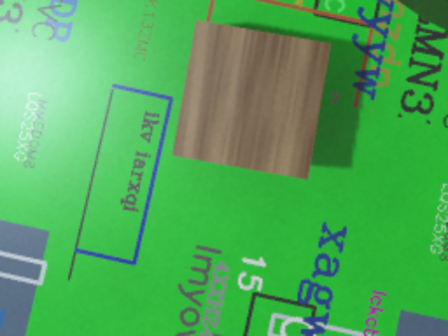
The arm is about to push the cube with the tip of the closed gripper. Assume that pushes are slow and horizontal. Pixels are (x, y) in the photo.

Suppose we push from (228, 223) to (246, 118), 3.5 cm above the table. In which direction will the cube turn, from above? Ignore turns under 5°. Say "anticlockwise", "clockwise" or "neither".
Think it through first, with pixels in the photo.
In the photo, it goes mostly up.
The center of mass is at (250, 97).
The push's line passes through the center of mass.
Pushing up, through the center of mass, slides it with almost no turn.
Answer: neither
